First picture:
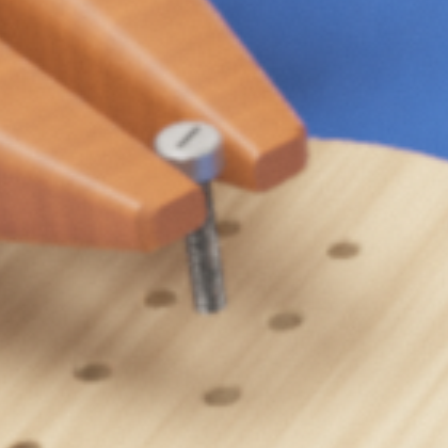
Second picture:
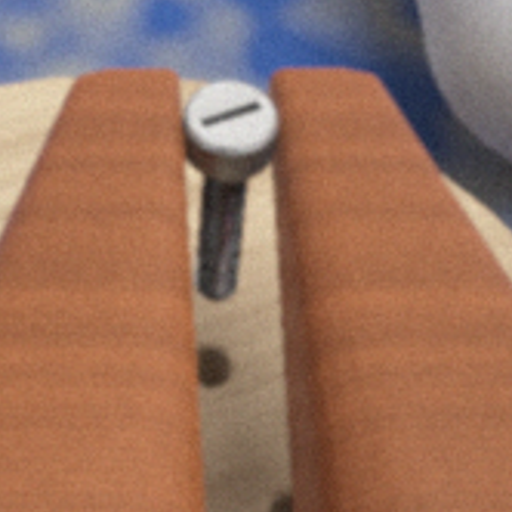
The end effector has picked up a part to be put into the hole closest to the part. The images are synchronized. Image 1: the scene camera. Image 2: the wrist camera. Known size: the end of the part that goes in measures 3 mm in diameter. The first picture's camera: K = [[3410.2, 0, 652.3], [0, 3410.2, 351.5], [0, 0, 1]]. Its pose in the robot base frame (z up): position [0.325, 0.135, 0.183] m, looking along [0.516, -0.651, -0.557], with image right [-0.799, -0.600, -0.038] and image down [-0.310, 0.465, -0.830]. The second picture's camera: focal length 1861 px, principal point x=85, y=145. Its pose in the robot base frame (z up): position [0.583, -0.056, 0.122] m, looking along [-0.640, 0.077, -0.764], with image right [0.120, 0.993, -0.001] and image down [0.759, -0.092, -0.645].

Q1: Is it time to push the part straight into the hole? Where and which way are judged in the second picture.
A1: Yes. It's lined up and straight, so slide it straight in.
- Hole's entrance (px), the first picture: x=221, y=394
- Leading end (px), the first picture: x=210, y=307
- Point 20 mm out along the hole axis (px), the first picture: x=196, y=202
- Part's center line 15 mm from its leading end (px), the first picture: x=191, y=159
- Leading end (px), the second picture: x=215, y=284
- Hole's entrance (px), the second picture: x=208, y=364
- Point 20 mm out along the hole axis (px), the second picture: x=225, y=184
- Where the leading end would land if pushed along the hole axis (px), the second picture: x=208, y=363
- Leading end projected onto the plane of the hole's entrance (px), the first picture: x=222, y=394
